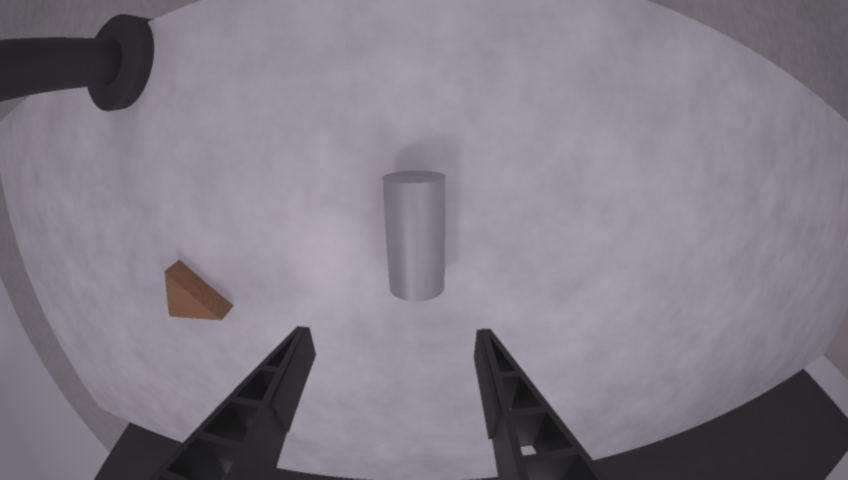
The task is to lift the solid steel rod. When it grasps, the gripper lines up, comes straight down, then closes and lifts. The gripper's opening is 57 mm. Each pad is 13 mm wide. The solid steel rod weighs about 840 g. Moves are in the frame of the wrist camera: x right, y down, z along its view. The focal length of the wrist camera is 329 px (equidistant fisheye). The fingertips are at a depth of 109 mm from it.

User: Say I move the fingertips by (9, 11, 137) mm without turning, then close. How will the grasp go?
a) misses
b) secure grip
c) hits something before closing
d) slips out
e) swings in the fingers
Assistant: a

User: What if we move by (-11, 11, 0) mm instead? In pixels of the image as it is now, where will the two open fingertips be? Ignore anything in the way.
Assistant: (288, 367) and (443, 374)

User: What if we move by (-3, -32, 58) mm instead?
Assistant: (341, 247) and (452, 247)

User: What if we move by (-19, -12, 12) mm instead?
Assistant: (277, 300) and (419, 304)

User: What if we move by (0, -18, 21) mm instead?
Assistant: (327, 283) and (467, 284)
